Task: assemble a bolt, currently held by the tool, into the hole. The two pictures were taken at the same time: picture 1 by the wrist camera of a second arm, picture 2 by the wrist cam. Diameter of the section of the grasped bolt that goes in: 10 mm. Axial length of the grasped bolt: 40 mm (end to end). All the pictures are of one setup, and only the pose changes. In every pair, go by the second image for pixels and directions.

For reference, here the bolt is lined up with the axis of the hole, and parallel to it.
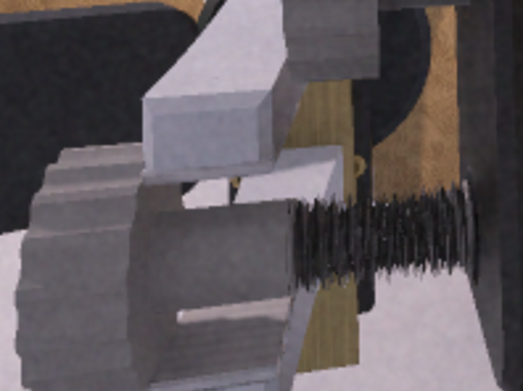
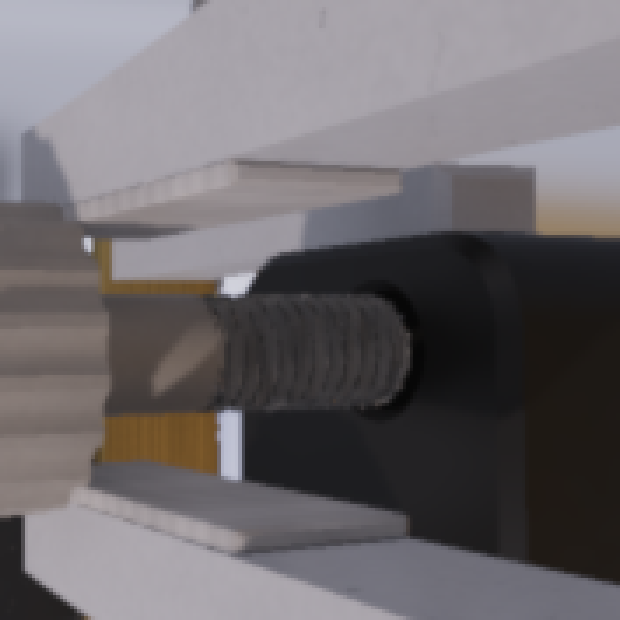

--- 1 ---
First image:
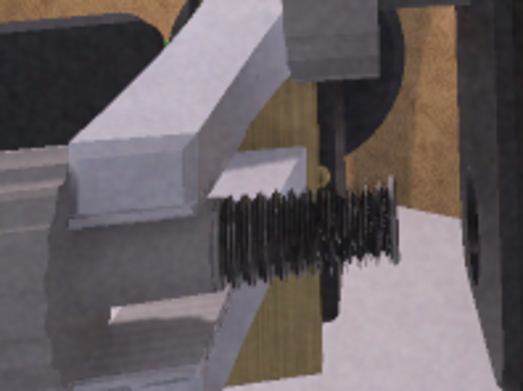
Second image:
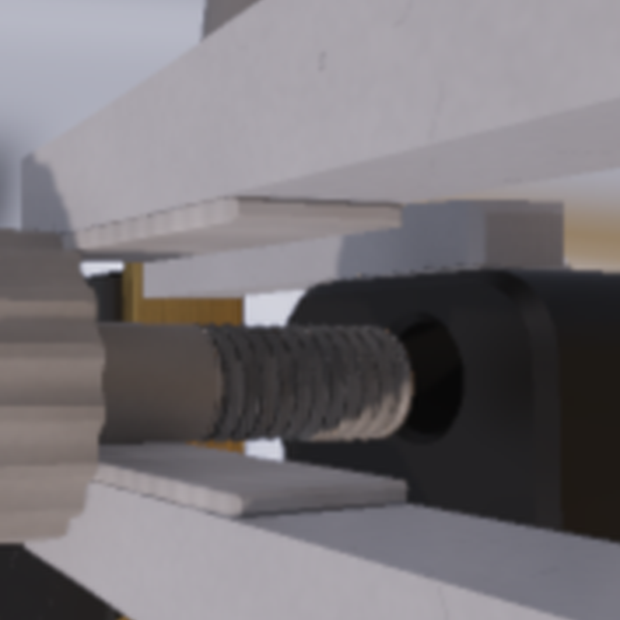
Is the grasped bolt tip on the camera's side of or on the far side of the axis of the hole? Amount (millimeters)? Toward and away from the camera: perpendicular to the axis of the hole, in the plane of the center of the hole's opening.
4.4 mm to the camera's side
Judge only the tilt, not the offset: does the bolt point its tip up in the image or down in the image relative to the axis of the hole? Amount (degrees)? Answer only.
1° down

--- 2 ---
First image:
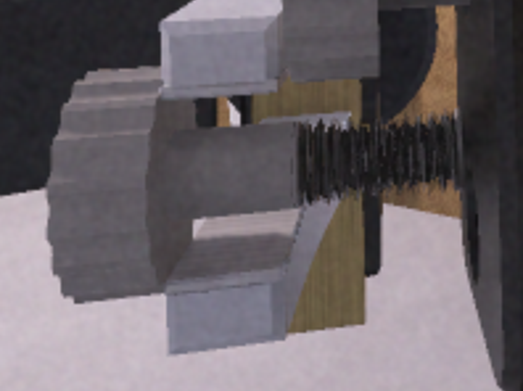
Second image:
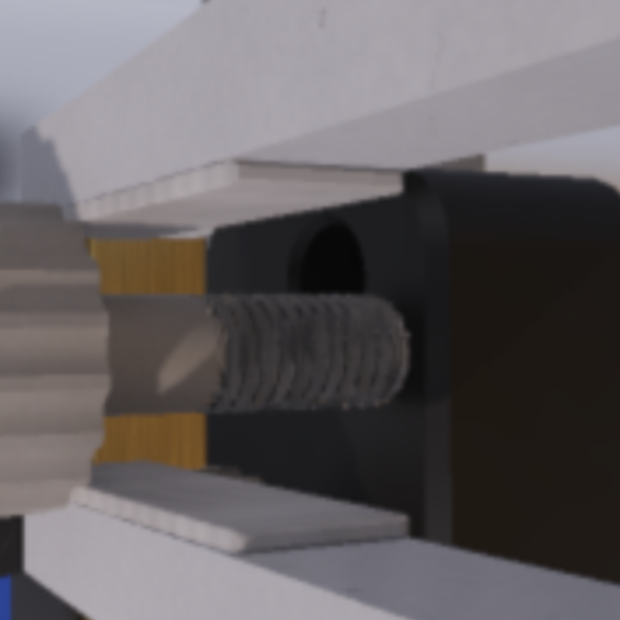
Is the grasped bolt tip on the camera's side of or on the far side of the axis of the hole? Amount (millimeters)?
7.8 mm to the camera's side
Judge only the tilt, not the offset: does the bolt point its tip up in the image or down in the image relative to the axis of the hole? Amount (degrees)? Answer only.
0°

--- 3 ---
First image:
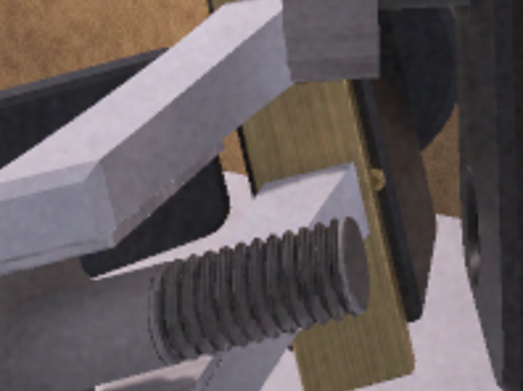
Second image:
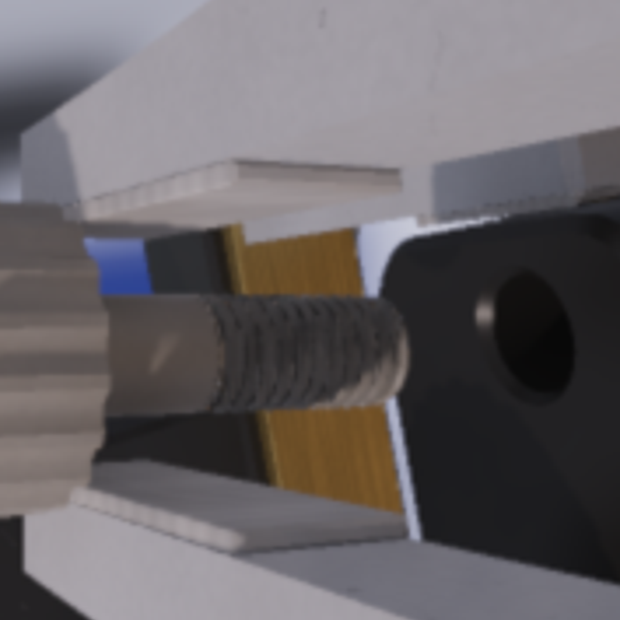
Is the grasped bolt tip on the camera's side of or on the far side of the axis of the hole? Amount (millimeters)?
3.8 mm to the far side
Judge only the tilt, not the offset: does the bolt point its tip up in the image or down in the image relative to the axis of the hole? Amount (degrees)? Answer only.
10° down

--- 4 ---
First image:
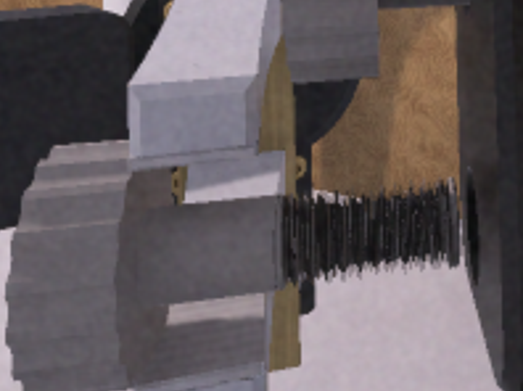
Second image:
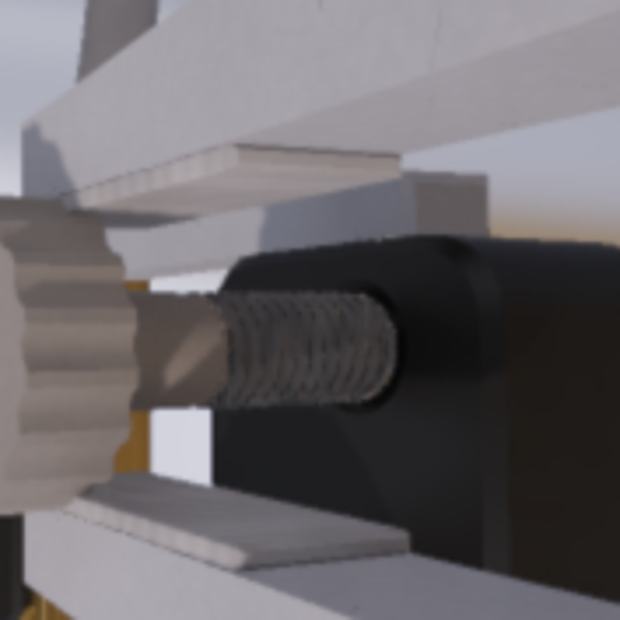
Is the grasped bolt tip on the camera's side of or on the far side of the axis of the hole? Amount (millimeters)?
1.9 mm to the camera's side
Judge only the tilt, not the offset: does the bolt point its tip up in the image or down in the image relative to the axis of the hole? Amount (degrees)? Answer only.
0°
